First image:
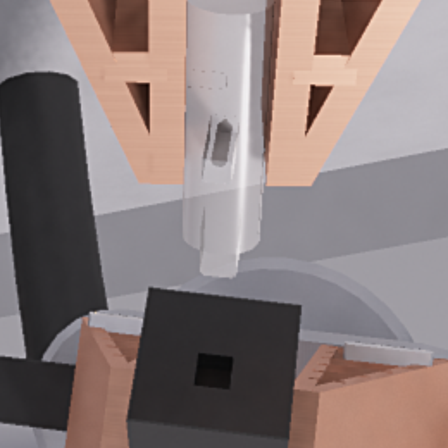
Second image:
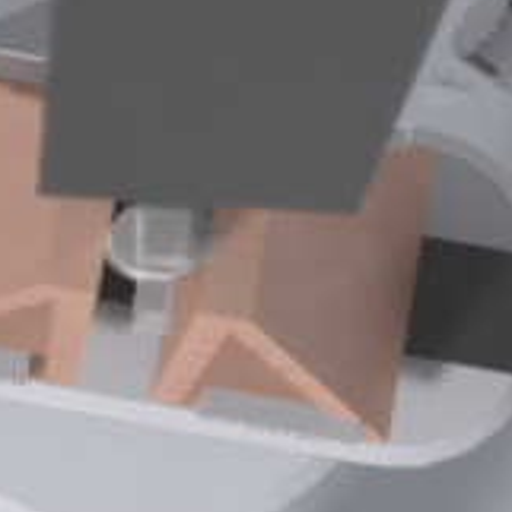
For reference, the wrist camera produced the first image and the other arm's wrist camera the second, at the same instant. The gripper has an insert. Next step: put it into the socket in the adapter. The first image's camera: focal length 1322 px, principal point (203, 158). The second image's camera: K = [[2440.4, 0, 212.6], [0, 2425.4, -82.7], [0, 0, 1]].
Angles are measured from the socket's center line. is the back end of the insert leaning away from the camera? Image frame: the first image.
yes

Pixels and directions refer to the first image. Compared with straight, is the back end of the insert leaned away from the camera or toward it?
Away from the camera

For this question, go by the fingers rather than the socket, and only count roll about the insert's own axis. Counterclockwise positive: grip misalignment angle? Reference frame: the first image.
-7°

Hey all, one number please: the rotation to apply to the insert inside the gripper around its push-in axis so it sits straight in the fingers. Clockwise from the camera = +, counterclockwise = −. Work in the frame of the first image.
-7°

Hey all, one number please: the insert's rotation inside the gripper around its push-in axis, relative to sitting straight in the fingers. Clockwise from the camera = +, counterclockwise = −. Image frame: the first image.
7°
